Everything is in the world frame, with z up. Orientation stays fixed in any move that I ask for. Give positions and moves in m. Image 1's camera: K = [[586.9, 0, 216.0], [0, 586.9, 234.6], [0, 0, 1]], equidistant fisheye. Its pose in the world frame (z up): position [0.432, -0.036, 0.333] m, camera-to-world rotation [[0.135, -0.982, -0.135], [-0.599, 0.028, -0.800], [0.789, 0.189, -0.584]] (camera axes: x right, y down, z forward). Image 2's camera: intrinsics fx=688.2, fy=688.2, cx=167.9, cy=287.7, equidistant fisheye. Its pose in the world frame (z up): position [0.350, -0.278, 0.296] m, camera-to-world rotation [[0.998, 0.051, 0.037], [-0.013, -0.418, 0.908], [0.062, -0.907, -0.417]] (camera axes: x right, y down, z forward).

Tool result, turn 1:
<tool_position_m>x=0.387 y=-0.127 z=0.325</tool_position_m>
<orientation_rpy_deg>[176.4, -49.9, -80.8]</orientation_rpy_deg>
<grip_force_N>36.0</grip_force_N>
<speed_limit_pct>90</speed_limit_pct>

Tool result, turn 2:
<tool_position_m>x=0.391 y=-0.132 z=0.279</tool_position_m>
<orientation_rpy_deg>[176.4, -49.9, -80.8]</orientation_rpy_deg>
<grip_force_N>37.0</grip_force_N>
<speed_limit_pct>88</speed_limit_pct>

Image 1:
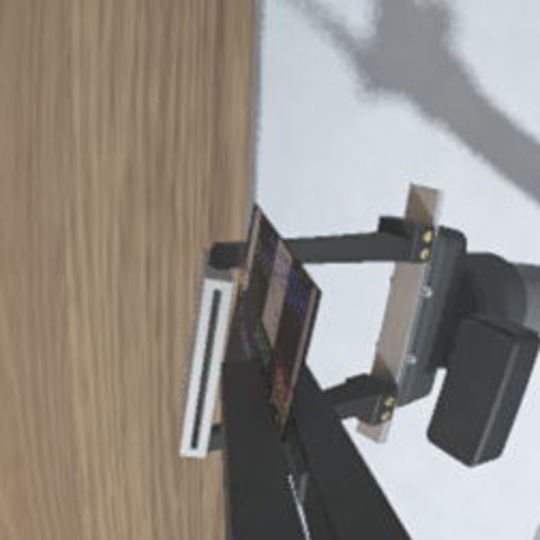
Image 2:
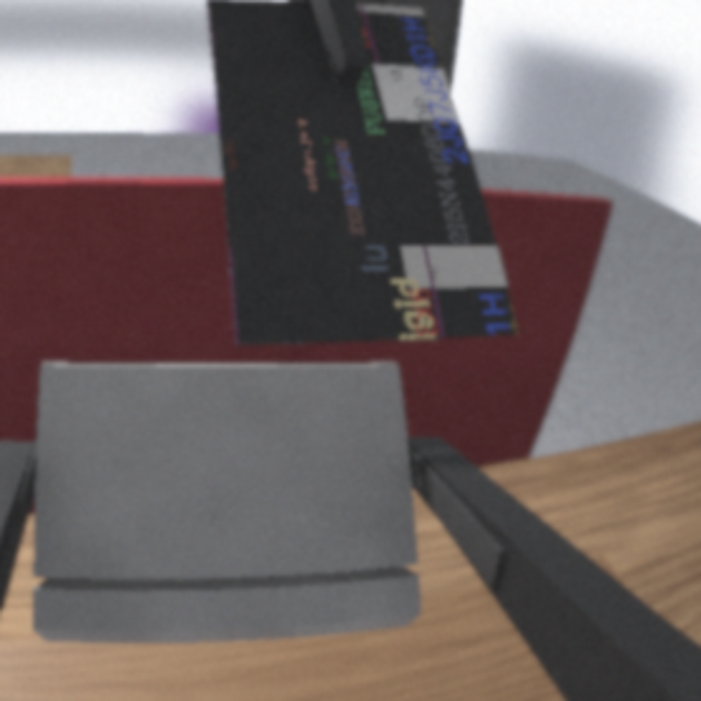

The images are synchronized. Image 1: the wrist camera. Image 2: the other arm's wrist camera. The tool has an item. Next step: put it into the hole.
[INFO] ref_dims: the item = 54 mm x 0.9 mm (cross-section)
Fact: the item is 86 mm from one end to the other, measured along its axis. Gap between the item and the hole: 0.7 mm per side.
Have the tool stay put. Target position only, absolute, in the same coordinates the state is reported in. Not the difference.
x=0.391 y=-0.132 z=0.279
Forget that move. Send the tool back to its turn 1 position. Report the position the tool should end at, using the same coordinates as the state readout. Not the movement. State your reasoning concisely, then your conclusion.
Now at x=0.391 y=-0.132 z=0.279
Move by x=-0.004 y=0.005 z=0.046
x: 0.391 - 0.004 = 0.387
y: -0.132 + 0.005 = -0.127
z: 0.279 + 0.046 = 0.325
Answer: x=0.387 y=-0.127 z=0.325
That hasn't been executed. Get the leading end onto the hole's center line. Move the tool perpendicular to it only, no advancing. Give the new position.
x=0.362 y=-0.129 z=0.274
